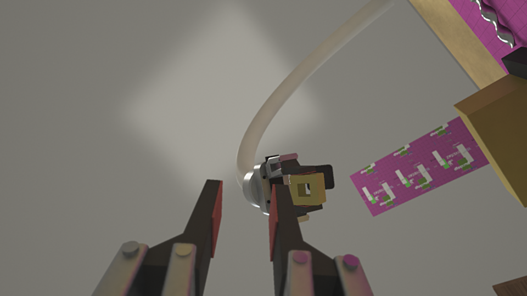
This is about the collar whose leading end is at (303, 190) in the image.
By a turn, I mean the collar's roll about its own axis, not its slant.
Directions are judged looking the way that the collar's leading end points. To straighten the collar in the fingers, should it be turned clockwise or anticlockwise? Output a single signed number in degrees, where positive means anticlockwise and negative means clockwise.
-5
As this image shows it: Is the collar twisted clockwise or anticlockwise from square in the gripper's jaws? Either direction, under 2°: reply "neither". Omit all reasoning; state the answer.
clockwise
